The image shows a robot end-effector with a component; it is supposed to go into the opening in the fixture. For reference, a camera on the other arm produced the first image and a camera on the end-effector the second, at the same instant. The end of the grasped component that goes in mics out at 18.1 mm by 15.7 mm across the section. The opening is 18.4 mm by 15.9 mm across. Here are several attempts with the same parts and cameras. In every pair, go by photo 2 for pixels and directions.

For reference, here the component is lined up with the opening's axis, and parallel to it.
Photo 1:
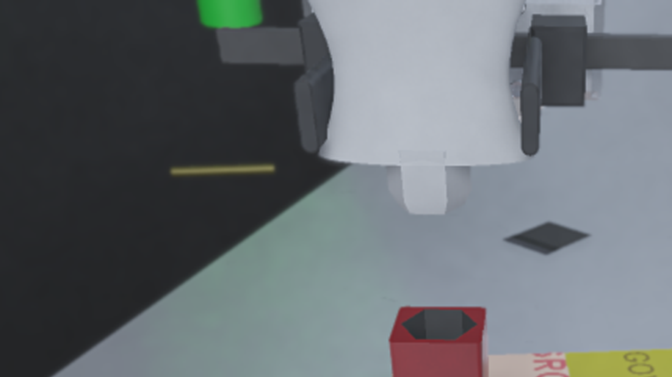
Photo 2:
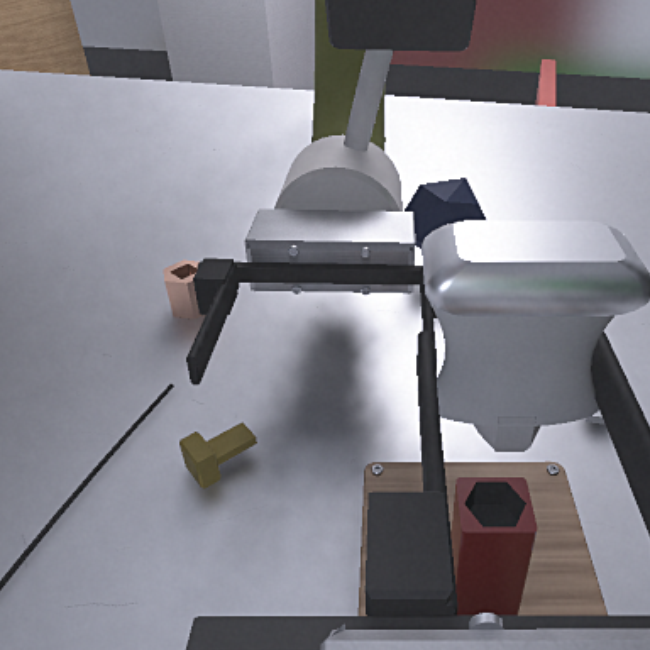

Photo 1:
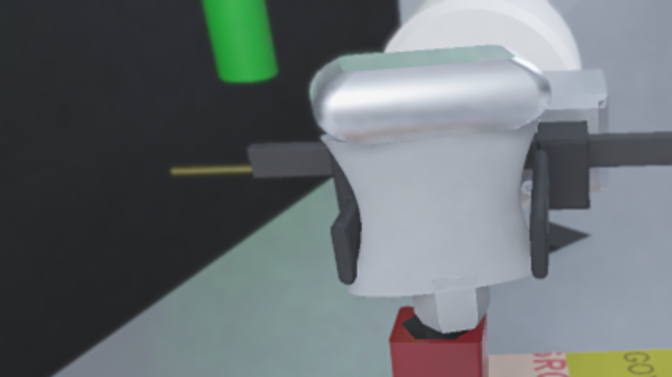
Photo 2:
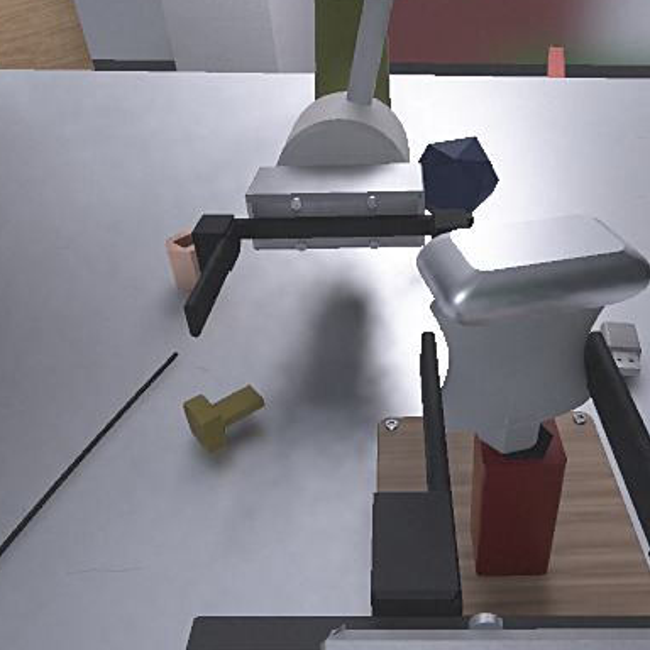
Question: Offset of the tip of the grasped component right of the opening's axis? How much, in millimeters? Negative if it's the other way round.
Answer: -3.6
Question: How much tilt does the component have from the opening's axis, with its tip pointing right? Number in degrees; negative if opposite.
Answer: -2.5
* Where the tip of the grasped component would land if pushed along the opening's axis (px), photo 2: (505, 436)

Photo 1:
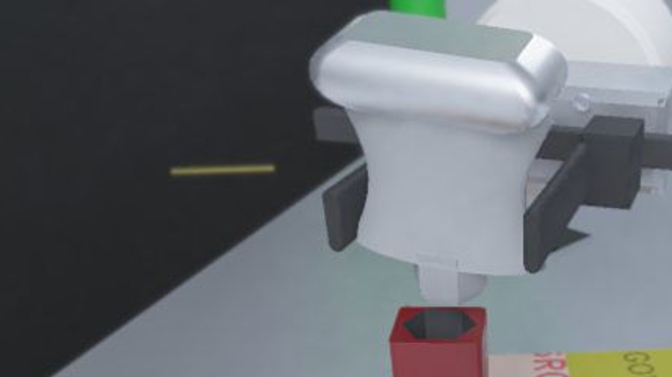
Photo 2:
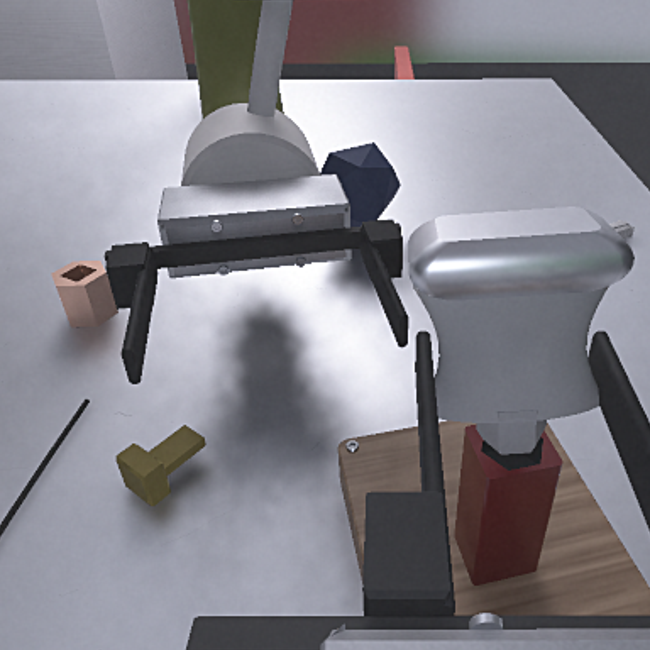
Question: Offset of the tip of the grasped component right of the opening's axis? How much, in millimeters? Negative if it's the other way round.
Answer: -0.6
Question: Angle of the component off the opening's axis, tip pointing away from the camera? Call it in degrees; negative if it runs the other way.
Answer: -7.6
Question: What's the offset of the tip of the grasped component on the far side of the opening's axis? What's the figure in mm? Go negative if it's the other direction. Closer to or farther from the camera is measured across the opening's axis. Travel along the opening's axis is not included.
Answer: -4.6
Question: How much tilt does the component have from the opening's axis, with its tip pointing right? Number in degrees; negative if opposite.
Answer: 6.8
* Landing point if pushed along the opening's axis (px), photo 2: (508, 456)

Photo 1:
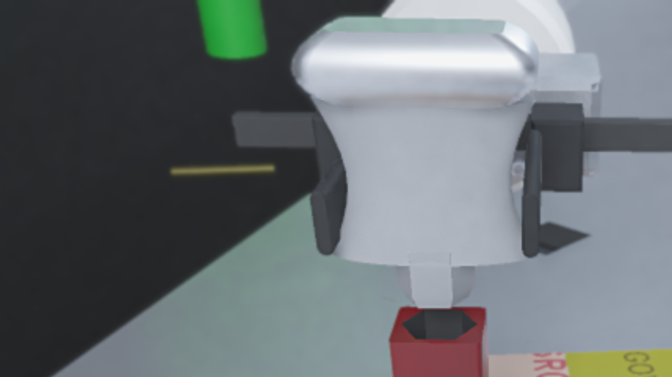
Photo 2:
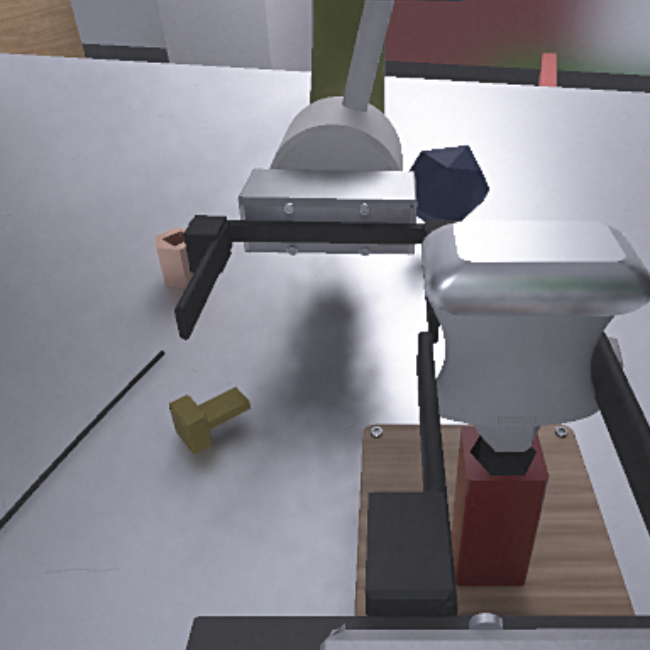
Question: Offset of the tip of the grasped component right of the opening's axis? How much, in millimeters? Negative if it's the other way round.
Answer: 0.0
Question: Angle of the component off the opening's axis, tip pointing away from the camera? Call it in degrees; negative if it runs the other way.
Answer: 0.0
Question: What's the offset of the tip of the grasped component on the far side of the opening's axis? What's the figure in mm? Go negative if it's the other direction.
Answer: 0.0
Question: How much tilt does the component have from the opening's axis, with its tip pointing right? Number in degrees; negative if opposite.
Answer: 0.0
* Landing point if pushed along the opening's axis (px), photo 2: (503, 452)
